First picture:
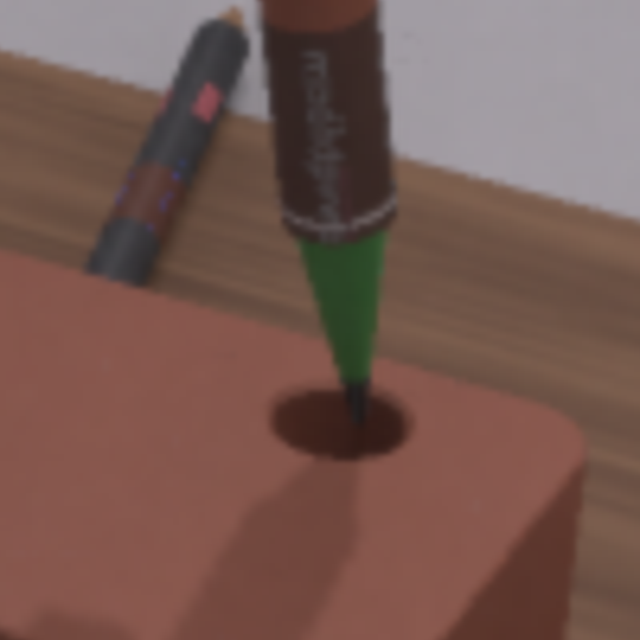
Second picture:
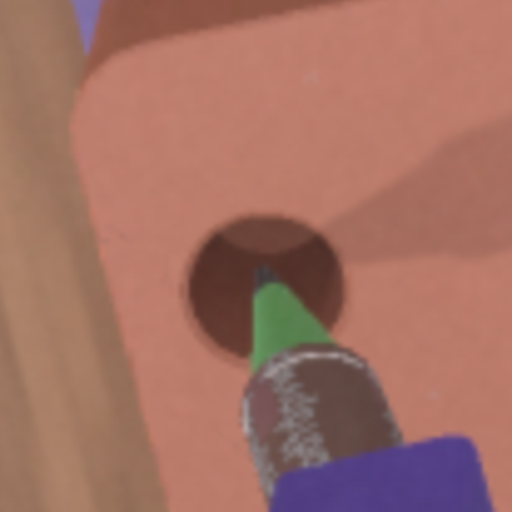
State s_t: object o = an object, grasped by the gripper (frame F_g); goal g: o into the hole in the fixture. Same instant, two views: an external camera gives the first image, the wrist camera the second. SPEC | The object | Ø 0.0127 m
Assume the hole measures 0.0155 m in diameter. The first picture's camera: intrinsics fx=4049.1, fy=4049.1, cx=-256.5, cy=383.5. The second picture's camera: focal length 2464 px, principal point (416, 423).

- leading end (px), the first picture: (359, 423)
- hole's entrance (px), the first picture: (339, 418)
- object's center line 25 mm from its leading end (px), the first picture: (342, 242)
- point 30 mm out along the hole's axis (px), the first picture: (357, 188)
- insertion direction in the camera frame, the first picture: [0.01, 0.85, 0.53]
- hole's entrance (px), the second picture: (267, 292)
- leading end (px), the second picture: (262, 270)
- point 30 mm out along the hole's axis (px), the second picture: (266, 417)
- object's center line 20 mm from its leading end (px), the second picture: (295, 361)
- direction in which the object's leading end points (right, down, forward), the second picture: [-0.20, -0.47, 0.86]
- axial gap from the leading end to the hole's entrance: 0 mm
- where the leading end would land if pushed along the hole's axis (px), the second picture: (262, 269)
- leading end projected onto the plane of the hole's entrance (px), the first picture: (359, 424)
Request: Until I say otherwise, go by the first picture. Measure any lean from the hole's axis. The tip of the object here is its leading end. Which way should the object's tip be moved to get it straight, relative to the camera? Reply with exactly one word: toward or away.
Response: toward
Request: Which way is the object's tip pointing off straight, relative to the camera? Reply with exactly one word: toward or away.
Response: away
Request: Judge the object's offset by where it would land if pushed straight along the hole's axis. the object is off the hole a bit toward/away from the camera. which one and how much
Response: toward, 1 mm
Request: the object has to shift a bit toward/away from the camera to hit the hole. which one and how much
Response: away, 1 mm
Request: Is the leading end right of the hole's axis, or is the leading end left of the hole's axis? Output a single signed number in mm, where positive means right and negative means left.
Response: +2
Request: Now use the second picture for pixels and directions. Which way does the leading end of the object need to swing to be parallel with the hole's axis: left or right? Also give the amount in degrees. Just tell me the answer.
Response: 9 degrees right
